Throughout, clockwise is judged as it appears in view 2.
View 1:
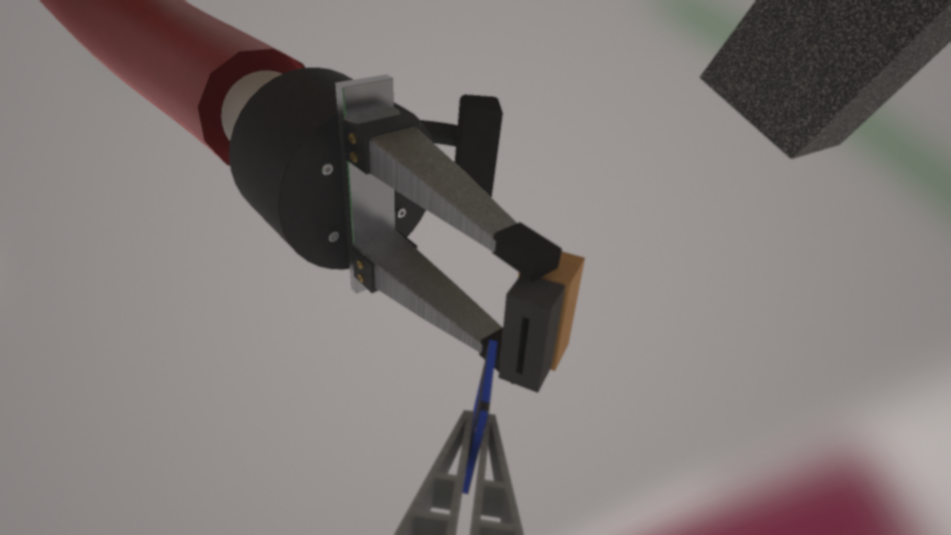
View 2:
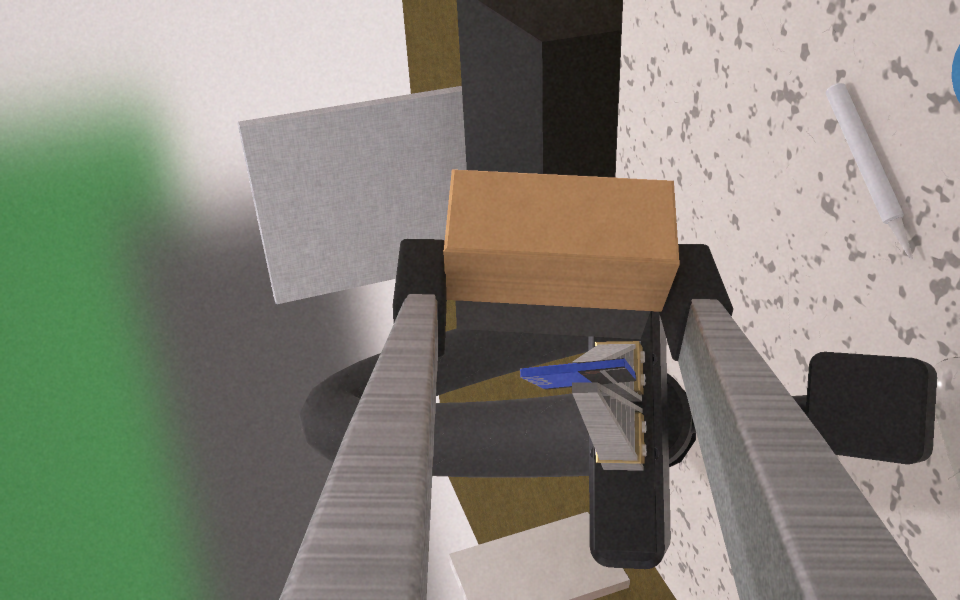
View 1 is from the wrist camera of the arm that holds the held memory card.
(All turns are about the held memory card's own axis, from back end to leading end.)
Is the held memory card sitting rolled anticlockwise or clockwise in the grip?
Anticlockwise
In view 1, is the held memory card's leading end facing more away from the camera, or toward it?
Away
